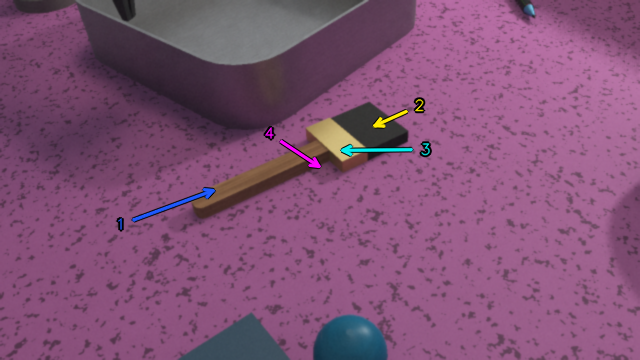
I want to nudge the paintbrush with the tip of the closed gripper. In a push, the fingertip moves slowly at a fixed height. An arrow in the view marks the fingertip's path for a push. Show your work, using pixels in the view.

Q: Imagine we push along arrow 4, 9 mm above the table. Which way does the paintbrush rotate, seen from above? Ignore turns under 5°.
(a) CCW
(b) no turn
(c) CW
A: Center of mass: (322, 150)
Path: (281, 141) to (318, 166)
Looking along the push, its line passes 19 mm right of the center of mass.
Pushing on the right turns it counterclockwise.
Answer: a
